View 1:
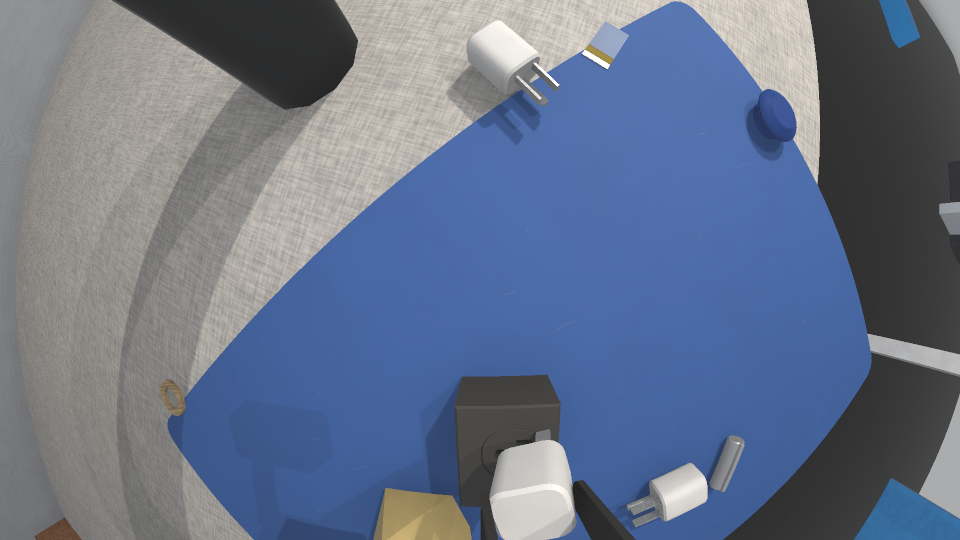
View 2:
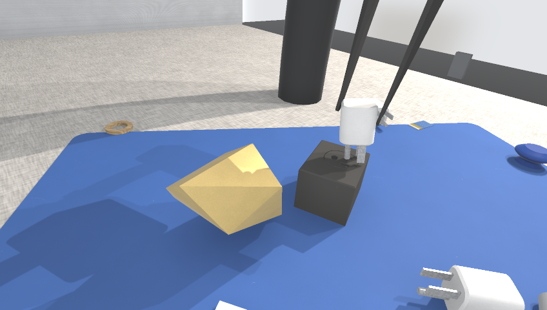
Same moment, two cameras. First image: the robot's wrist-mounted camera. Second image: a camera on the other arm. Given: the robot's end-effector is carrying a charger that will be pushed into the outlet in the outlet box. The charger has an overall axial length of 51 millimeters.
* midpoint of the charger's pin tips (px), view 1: (535, 445)
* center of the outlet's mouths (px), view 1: (513, 454)
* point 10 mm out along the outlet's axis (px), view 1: (514, 466)
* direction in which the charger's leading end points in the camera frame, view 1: [0.16, -0.03, 0.99]
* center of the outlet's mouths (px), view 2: (340, 159)
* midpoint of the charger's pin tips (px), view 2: (353, 158)
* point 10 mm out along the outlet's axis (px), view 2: (343, 149)
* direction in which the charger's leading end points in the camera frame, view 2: [0.05, 0.88, 0.48]
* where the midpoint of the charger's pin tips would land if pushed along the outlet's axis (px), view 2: (353, 159)
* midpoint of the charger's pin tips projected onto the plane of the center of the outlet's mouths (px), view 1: (535, 444)
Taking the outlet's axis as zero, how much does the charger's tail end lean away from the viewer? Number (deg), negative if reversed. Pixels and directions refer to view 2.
1
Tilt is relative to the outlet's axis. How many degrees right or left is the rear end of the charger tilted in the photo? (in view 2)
7° left.
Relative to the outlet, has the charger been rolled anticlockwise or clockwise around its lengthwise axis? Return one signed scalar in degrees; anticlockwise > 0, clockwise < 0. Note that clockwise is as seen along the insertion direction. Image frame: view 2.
16
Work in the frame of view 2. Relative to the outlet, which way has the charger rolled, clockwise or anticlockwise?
anticlockwise
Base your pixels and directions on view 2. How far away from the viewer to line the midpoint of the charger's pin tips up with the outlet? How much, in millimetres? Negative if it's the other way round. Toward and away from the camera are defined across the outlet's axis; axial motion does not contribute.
-4
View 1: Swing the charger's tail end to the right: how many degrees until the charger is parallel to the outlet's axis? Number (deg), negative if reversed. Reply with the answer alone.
7
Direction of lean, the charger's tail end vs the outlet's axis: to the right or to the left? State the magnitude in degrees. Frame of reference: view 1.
left, 7°
